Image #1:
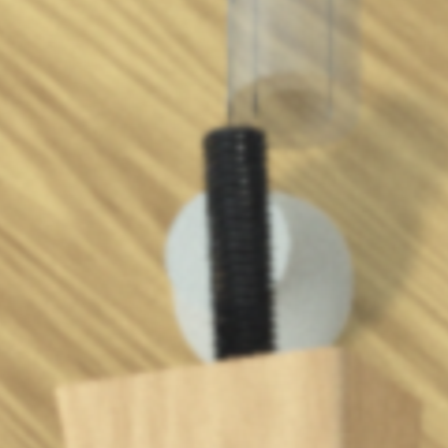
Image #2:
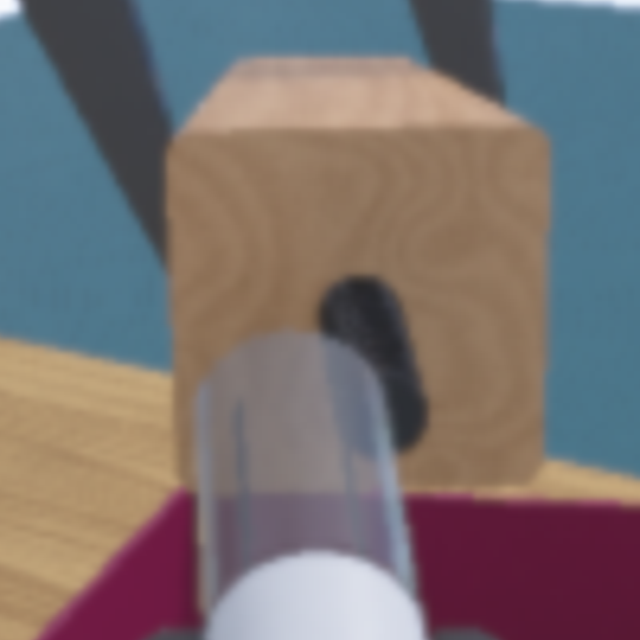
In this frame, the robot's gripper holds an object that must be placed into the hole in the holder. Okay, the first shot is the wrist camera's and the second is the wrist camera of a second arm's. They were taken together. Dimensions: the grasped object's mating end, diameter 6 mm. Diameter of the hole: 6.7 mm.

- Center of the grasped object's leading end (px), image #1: [234, 136]
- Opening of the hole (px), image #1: [293, 112]
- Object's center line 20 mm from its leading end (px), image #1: [246, 367]
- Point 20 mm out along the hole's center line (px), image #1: [293, 331]
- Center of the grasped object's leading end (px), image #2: [382, 416]
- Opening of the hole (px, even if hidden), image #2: [289, 415]
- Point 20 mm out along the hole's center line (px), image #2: [273, 267]
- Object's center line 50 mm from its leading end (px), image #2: [338, 217]
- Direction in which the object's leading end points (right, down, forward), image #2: [0.05, 0.36, -0.93]
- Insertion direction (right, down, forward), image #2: [0.06, 0.54, -0.84]
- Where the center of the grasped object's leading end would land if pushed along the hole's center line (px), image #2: [383, 421]
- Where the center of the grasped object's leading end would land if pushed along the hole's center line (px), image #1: [234, 129]
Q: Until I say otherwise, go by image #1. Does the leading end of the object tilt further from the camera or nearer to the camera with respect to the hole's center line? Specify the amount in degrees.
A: Nearer, 11°
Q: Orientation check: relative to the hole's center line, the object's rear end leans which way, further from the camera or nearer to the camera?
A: Further
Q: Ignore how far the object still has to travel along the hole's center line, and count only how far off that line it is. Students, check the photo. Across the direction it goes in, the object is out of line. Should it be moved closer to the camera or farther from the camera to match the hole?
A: Closer
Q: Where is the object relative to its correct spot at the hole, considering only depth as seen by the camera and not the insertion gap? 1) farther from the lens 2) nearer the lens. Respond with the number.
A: 1
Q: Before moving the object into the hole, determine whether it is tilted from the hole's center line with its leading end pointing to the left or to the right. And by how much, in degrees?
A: Left, 3°
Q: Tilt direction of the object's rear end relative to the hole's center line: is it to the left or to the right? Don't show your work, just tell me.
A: Right
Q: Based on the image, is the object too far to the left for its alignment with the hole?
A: Yes
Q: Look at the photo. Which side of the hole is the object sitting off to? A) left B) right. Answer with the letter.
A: A
